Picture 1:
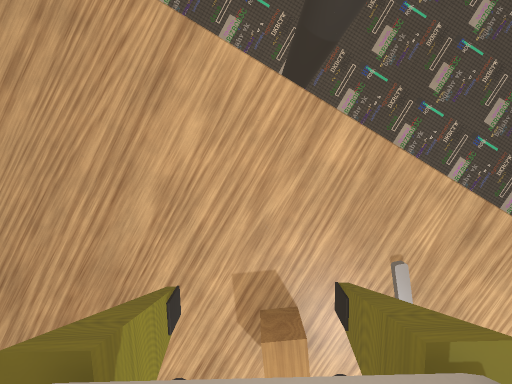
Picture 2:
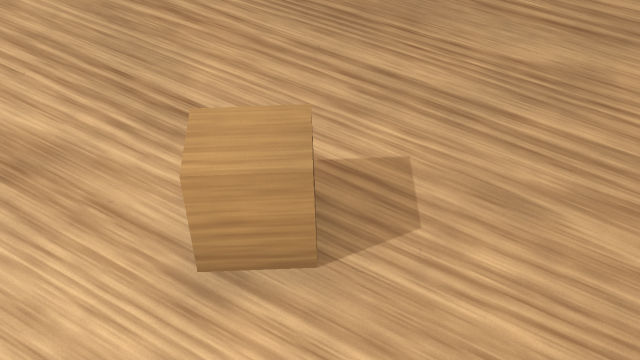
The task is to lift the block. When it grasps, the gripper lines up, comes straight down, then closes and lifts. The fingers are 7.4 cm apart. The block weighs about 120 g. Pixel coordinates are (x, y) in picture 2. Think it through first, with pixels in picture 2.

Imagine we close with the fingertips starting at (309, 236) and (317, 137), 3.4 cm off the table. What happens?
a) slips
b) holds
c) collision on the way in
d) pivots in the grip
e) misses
Way in: clear.
The fingers overlap it by 3.0 cm from their tips.
Width at the pads: 5.1 cm
Once gripped, the pads press on it head-on.
Weight: about 120 g
Center of mass: (254, 188), 2.9 cm horizontally from the middle of where it's gripped
The pads can hold that.
Answer: b
